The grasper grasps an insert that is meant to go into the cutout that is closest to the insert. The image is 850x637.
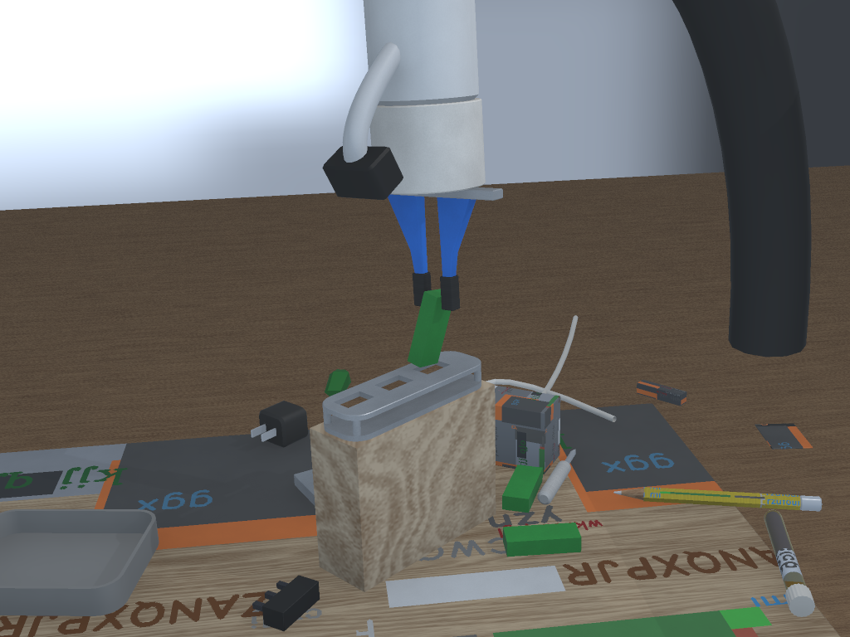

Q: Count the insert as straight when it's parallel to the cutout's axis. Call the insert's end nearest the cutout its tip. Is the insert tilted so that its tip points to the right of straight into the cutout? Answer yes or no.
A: no
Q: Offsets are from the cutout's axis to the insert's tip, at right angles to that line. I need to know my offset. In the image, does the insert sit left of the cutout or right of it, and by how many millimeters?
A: Left of it, 6 mm
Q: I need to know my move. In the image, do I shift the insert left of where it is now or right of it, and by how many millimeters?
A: Right of it, 6 mm
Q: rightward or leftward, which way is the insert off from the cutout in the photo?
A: leftward
